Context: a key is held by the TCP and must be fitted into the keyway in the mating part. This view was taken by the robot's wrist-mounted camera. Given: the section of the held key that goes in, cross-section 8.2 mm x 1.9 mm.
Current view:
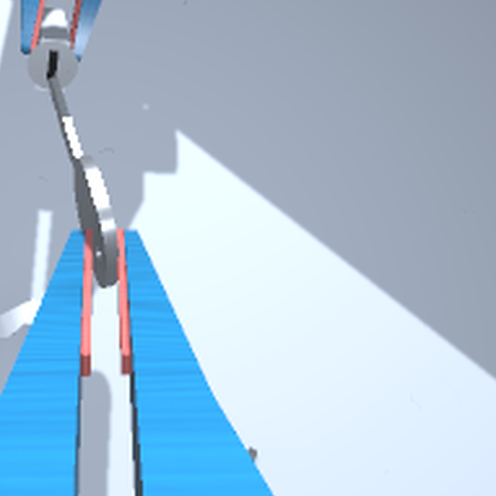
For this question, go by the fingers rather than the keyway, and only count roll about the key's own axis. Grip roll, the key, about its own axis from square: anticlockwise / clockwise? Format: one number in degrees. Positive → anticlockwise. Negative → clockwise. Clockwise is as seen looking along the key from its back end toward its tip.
-3
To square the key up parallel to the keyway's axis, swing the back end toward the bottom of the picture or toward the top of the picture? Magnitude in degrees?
32 degrees up
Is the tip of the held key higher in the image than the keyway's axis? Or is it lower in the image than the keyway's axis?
Lower
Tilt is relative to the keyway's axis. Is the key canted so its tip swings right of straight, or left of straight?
Left
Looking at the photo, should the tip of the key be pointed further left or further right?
It should be pointed further right.
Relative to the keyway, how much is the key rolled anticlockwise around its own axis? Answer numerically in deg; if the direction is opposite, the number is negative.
+11
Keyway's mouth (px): (52, 65)
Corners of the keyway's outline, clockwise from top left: (50, 49), (59, 50), (55, 81), (46, 80)
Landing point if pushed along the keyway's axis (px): (51, 72)
